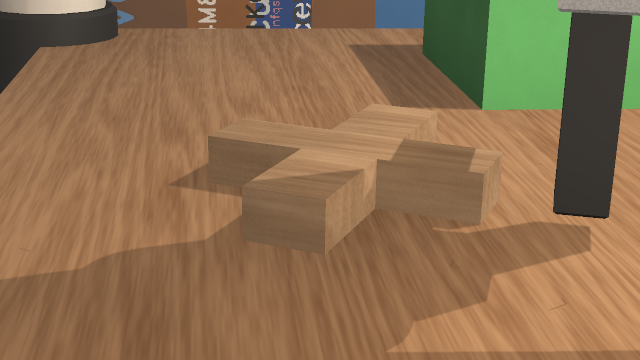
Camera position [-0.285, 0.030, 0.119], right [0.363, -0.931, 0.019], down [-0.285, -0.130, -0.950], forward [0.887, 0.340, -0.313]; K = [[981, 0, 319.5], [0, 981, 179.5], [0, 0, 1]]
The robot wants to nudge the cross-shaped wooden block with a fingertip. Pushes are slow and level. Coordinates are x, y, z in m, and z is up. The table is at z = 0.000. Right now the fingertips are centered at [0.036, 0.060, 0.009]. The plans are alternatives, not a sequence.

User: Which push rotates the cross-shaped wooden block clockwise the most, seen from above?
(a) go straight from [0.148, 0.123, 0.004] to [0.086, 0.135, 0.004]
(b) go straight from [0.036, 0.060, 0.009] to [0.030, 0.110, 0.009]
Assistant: (b)
